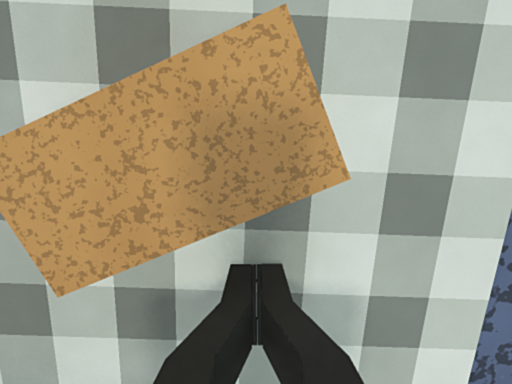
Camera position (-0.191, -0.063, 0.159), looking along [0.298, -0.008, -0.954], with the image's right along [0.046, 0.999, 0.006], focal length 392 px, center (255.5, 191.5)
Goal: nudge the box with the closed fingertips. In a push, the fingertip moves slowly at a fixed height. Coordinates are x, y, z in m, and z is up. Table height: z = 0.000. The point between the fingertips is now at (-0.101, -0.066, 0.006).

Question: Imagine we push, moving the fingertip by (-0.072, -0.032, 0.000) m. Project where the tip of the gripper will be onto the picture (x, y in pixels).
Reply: (165, 124)

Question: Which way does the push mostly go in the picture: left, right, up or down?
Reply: up

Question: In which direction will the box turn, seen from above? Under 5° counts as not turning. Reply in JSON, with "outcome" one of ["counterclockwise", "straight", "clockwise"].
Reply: {"outcome": "clockwise"}

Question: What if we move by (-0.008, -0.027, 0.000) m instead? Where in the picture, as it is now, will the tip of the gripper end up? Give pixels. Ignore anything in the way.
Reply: (194, 271)

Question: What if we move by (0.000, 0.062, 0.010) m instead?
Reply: (406, 291)

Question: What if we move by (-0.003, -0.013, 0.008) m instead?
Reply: (225, 291)

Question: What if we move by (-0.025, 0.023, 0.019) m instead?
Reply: (313, 251)
